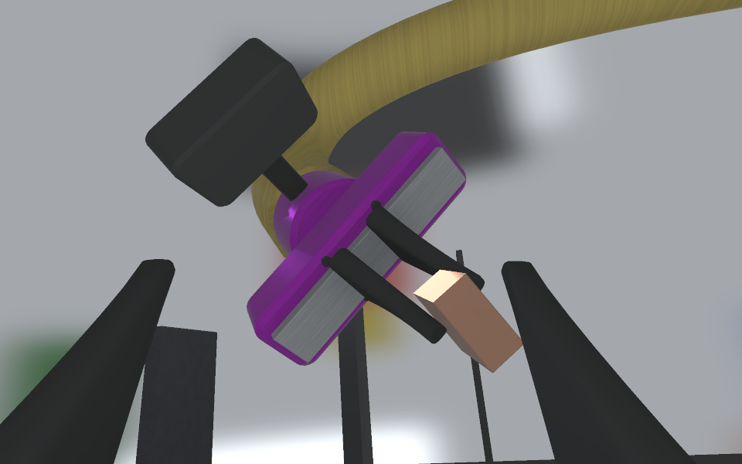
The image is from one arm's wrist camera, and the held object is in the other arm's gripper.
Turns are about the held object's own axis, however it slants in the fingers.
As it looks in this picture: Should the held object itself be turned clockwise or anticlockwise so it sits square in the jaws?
Anticlockwise
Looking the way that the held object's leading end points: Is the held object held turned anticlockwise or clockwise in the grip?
Anticlockwise
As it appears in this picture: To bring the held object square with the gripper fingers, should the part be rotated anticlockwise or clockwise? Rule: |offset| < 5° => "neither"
Anticlockwise
